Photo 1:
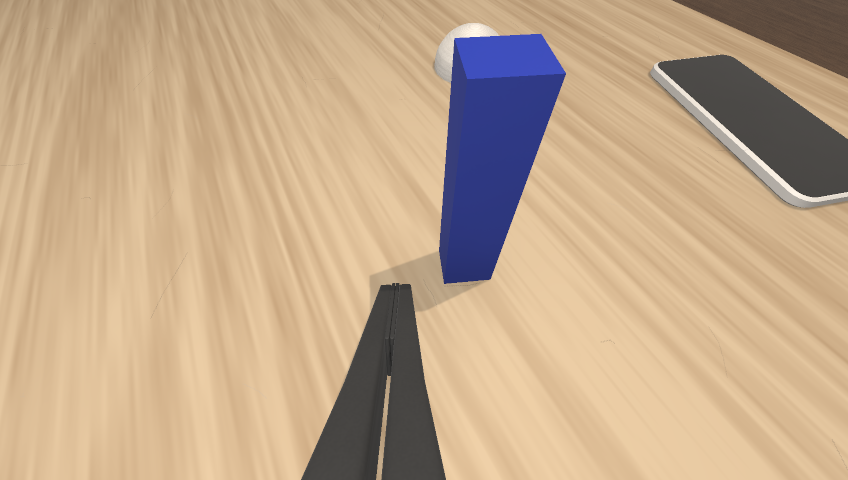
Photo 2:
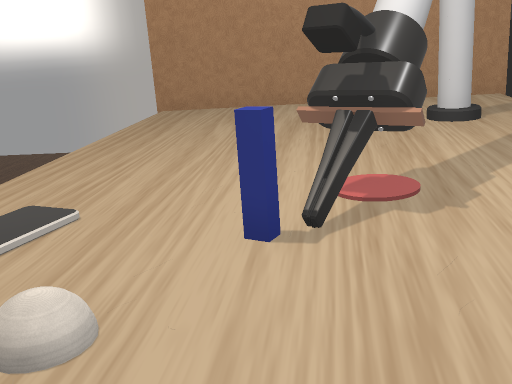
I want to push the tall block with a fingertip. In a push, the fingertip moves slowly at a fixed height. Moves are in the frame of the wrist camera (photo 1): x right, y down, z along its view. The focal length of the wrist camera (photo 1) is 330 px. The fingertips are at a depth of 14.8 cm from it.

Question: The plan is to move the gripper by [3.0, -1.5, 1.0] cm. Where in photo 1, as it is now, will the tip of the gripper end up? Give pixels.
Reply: [460, 263]

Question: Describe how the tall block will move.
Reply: It slides, and turns counterclockwise by about 25° (seen from above).

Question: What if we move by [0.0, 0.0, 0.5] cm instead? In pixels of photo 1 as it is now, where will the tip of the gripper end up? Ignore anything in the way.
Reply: [397, 296]

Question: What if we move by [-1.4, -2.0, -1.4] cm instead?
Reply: [359, 254]
